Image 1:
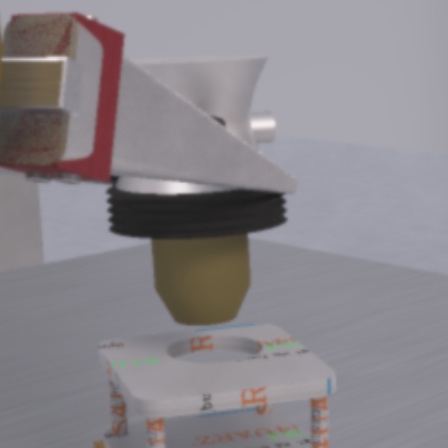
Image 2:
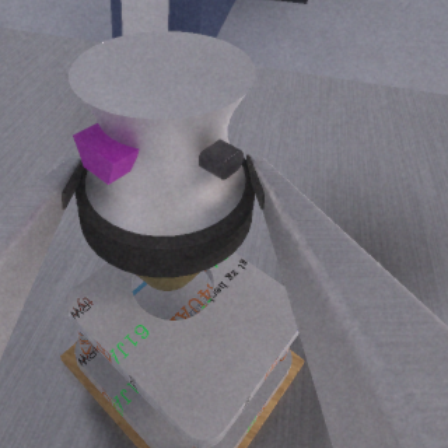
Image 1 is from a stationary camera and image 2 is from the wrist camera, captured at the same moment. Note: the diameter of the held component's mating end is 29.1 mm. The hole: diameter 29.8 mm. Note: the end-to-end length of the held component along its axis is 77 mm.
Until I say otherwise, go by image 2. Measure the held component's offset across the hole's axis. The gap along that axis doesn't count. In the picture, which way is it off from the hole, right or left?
left
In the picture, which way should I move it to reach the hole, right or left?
right
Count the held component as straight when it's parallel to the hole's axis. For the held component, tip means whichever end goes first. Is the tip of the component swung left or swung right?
It's swung right.
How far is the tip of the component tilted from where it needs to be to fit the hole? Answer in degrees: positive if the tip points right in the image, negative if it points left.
+2.0°
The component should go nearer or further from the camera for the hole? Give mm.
Further, 1.4 mm.
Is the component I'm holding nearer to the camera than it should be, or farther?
It's nearer than it should be.
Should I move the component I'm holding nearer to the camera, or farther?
I should move it farther.
